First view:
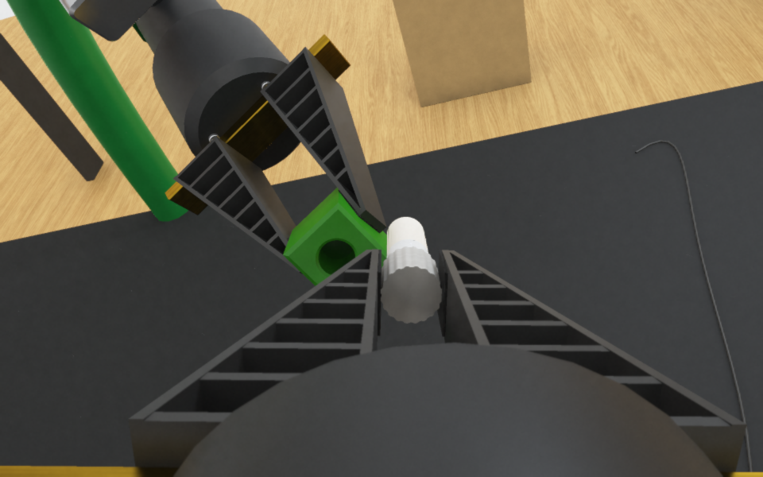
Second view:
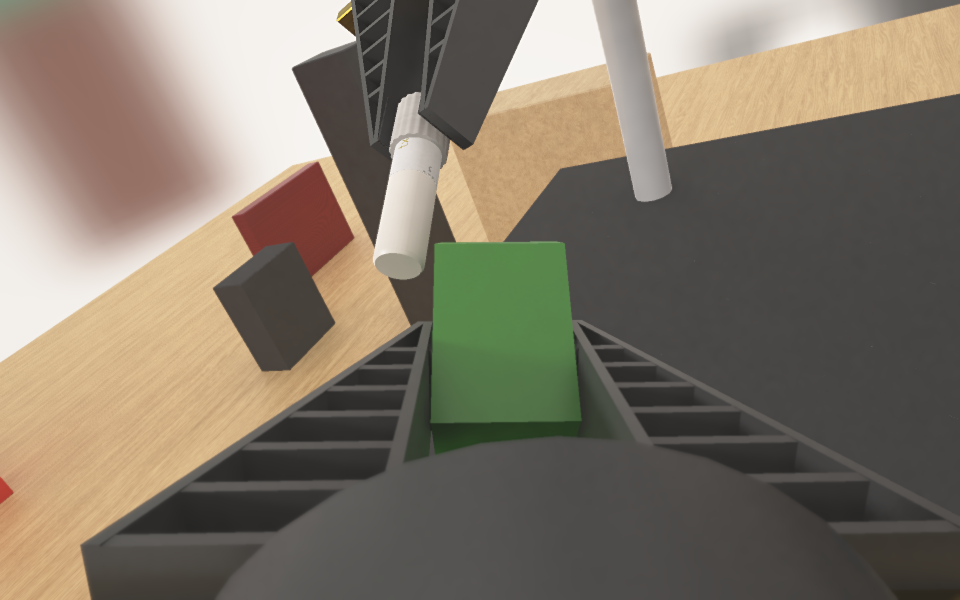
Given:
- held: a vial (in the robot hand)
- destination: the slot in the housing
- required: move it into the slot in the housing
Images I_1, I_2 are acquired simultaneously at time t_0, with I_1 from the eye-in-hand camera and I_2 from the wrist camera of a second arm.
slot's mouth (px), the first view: [336, 258]
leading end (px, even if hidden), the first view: [405, 234]
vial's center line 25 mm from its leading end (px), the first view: [408, 259]
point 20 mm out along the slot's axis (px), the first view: [336, 276]
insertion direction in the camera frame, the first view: [-0.08, -0.24, 0.97]
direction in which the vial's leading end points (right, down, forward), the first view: [0.00, -0.31, 0.95]
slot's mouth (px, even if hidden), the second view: [500, 274]
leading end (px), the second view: [398, 266]
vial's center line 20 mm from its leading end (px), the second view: [409, 200]
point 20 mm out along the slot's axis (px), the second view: [498, 203]
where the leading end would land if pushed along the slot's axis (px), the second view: [396, 294]
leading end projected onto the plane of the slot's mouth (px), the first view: [403, 228]
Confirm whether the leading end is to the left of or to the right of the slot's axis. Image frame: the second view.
left
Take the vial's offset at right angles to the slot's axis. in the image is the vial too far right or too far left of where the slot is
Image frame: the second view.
too far left
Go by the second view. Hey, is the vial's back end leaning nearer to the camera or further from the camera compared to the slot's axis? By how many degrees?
0 degrees
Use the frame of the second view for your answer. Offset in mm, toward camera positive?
-9.0 mm
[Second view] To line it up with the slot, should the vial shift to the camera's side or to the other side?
the camera's side
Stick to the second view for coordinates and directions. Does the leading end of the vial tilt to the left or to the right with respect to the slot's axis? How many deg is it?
left, 6 degrees
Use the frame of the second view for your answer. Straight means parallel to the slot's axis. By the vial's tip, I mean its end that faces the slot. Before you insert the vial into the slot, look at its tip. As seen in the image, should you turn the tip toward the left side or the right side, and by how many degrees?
The right side, 6 degrees
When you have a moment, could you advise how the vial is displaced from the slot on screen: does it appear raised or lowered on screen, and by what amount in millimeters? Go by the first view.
Raised, 10.2 mm
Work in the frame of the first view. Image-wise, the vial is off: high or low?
High
